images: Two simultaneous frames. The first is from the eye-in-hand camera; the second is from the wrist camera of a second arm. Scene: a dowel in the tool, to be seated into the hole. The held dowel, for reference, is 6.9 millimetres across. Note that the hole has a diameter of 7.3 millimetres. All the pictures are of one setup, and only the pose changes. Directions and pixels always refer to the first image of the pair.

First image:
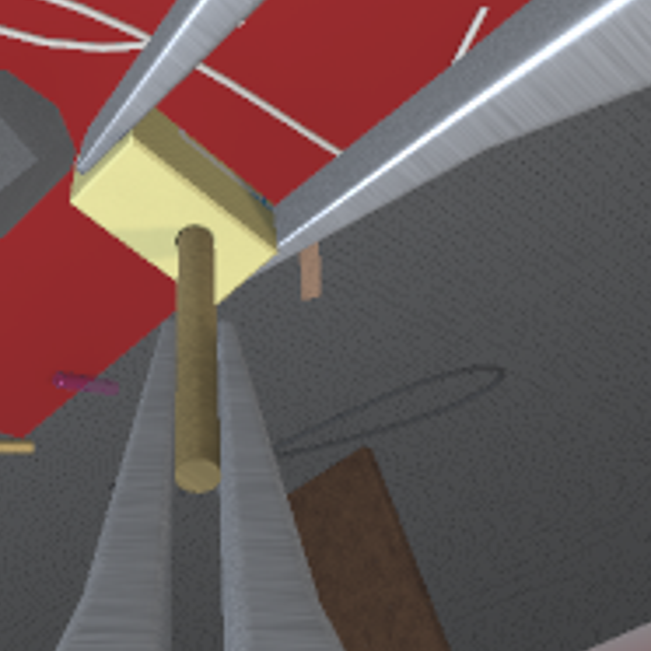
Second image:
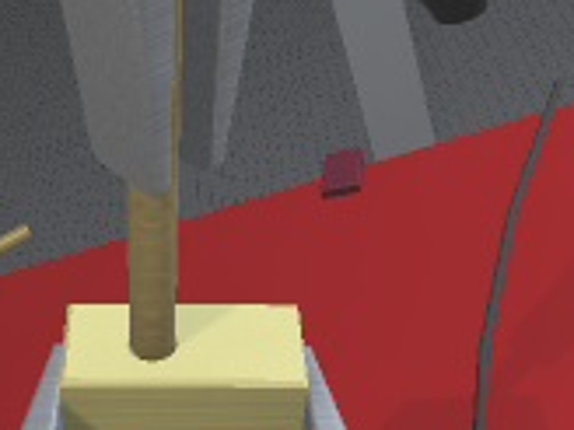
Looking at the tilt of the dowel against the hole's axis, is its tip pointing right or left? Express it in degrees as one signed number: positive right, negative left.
0
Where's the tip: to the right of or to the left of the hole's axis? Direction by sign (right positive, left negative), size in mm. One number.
0.0
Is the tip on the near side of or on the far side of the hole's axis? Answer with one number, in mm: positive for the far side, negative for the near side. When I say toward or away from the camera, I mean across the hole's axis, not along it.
-0.1
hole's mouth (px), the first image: [196, 241]
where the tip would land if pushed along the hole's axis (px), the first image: [196, 241]

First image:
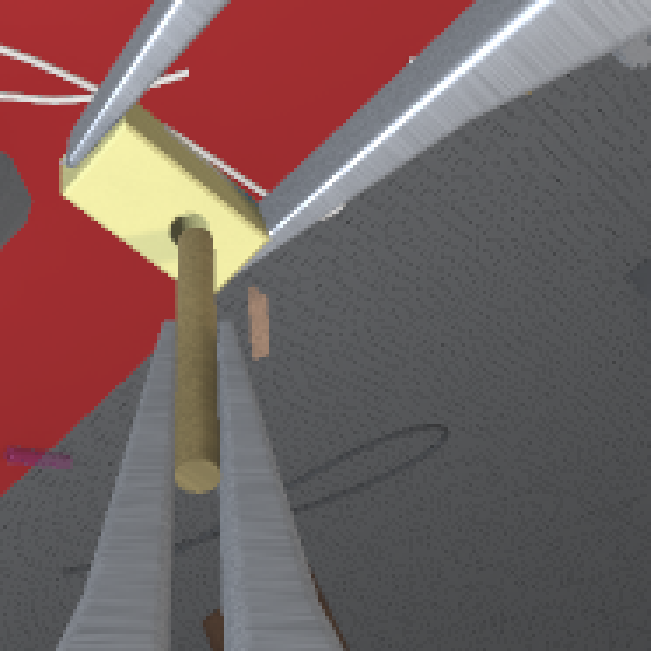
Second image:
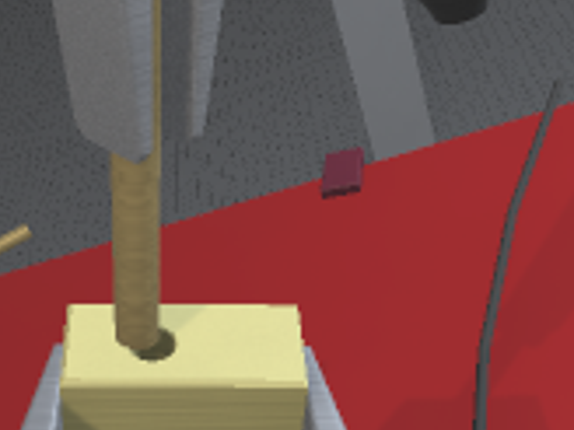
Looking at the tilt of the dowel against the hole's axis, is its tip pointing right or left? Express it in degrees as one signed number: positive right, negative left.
7
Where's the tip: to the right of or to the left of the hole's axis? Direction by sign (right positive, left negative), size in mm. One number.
0.7
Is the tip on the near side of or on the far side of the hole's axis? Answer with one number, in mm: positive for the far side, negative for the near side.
2.3
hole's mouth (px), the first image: [189, 230]
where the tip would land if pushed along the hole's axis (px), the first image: [195, 240]

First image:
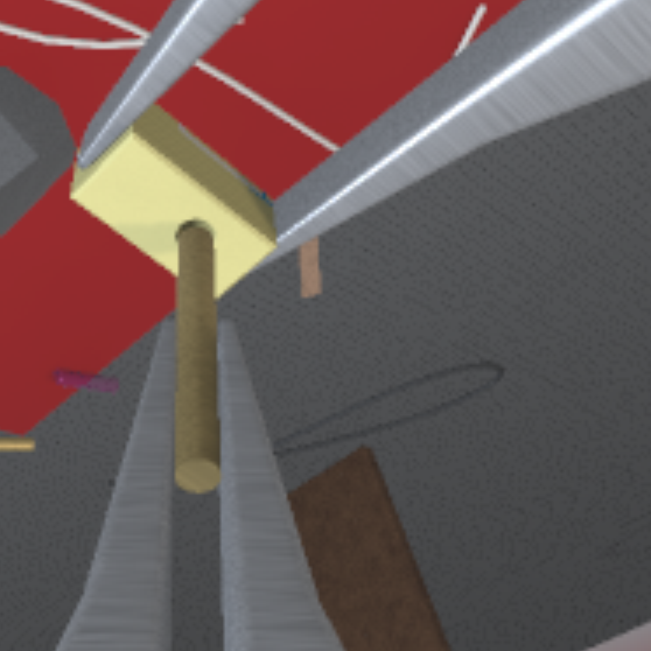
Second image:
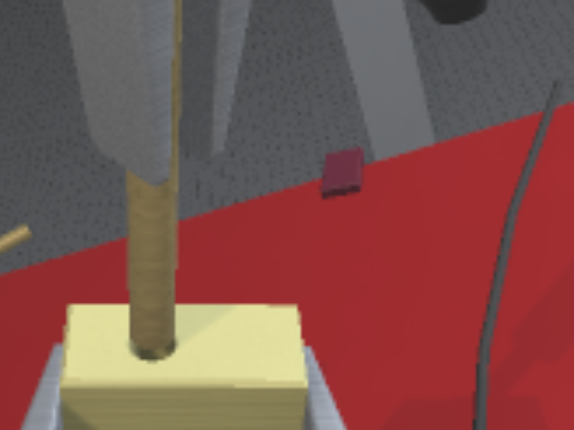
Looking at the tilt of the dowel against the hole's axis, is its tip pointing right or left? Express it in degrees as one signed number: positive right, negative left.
0
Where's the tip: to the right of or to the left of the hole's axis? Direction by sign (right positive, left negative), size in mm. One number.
0.0
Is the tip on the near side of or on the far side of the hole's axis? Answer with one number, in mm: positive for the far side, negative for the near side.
0.0
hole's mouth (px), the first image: [196, 236]
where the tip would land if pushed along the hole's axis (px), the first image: [196, 236]

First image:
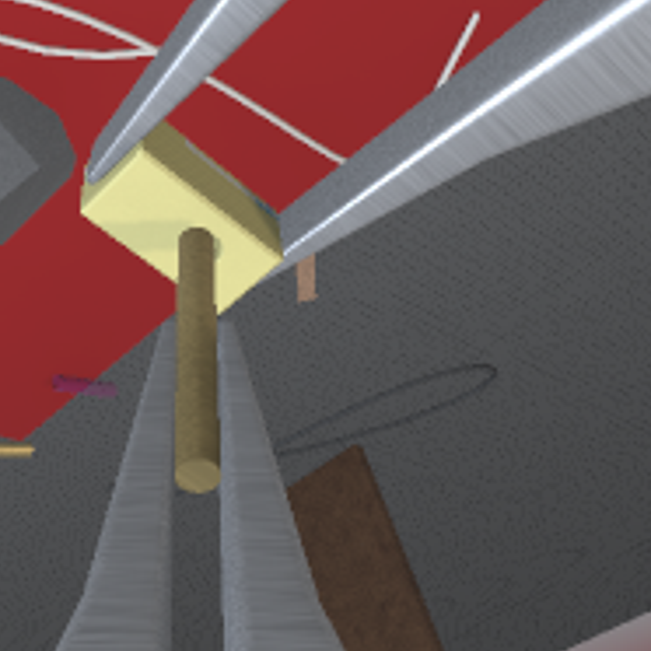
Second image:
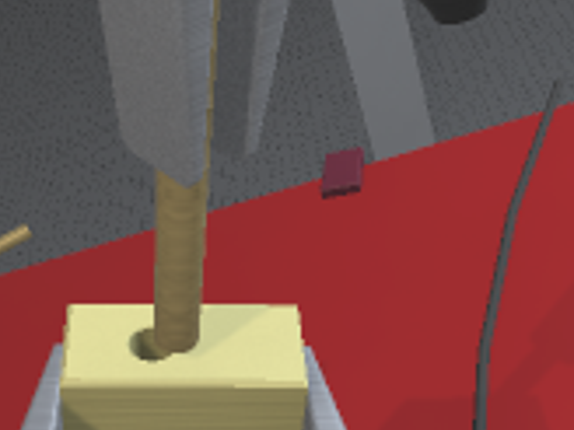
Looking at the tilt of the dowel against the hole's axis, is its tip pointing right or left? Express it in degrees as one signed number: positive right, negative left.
1
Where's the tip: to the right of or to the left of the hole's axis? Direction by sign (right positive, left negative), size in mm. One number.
-1.4
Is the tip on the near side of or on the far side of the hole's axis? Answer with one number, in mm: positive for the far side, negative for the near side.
-3.9
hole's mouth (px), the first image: [203, 250]
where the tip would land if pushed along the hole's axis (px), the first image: [195, 233]
